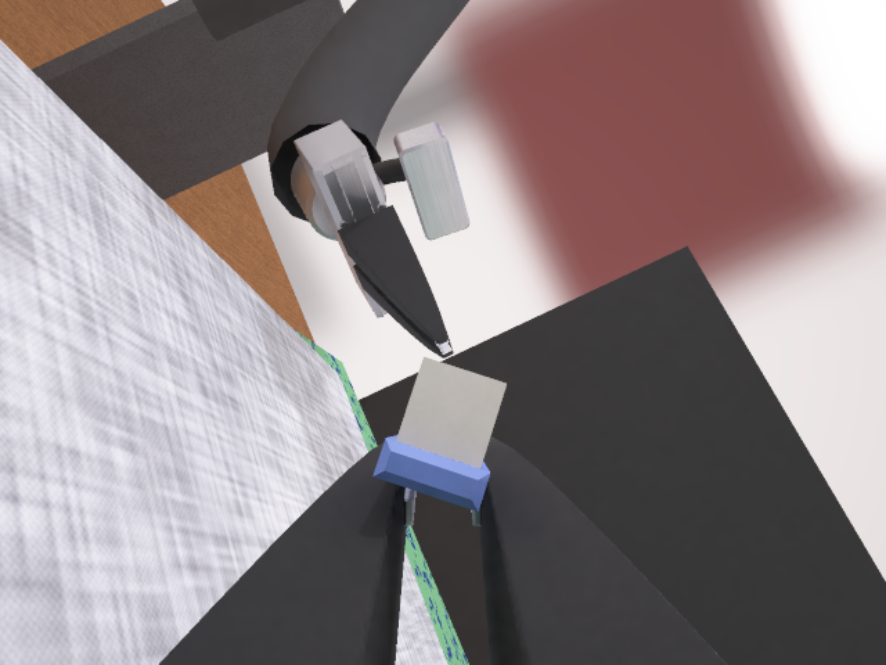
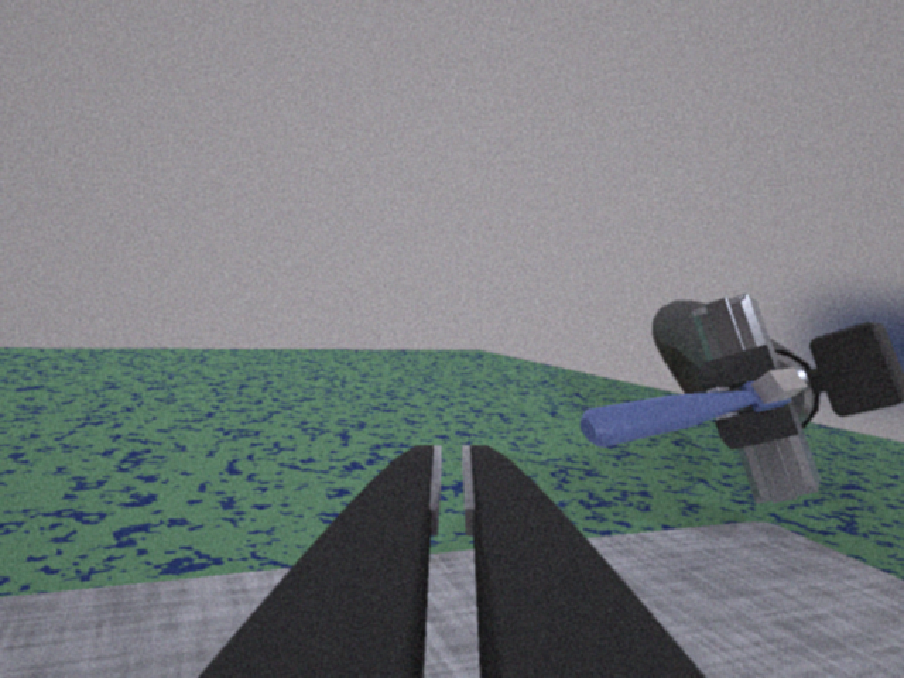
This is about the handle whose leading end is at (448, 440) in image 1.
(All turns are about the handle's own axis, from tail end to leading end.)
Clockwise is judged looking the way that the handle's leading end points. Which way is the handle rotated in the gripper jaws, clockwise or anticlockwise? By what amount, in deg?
18° clockwise
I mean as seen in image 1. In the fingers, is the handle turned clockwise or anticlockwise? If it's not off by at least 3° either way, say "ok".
clockwise
